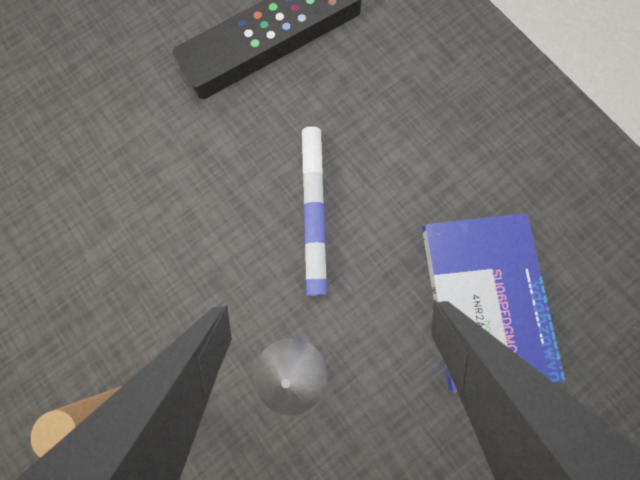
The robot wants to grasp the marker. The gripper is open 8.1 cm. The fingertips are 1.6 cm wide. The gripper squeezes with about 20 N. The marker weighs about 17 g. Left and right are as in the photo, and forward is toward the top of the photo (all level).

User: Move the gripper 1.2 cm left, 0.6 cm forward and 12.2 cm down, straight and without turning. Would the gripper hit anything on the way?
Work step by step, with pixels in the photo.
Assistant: Path of the gripper's tip: [330, 320] to [313, 308]
Height above the table: 14.8 cm to 2.6 cm
Nothing is in the way.
Answer: No.

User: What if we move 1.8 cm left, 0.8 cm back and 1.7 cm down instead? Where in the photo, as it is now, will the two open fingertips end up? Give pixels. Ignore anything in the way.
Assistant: [199, 340] and [381, 336]

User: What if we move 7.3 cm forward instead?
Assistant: [237, 152] and [422, 146]

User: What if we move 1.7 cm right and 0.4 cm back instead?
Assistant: [272, 332] and [477, 327]

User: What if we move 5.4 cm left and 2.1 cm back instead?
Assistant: [90, 375] and [295, 371]
